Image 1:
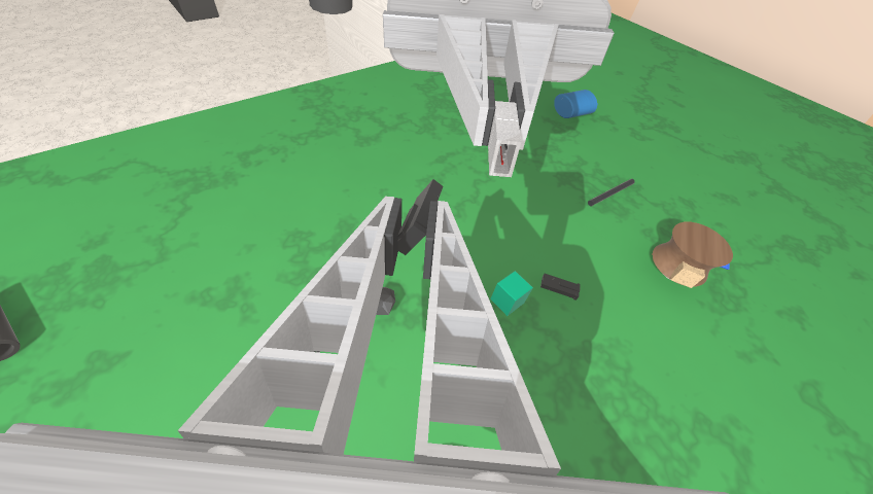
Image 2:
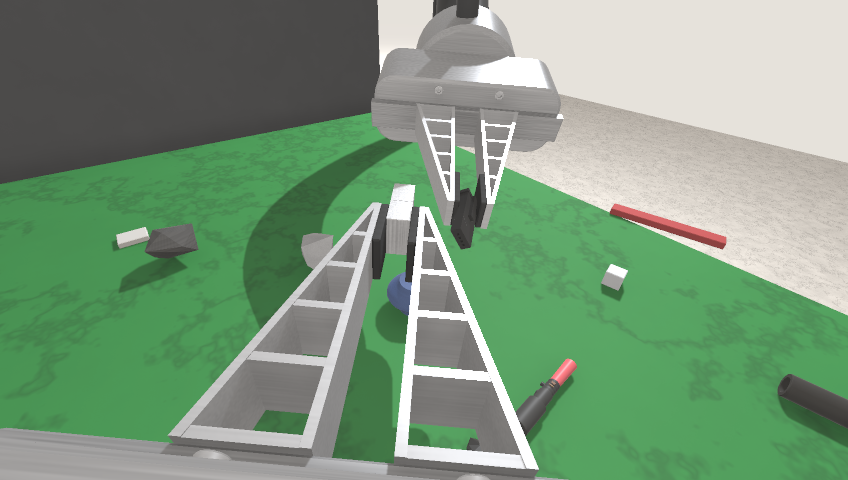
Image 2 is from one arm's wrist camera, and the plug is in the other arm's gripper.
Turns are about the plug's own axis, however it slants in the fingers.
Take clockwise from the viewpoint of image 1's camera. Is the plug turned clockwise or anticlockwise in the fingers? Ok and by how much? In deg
31 degrees clockwise

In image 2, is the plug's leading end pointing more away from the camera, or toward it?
toward
